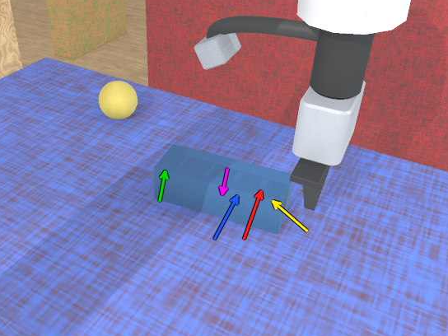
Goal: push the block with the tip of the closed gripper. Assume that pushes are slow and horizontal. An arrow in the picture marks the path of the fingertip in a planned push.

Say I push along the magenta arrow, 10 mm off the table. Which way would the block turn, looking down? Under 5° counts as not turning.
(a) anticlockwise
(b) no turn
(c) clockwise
b

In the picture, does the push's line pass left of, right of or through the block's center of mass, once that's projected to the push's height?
Through it

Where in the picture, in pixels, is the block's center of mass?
[222, 186]
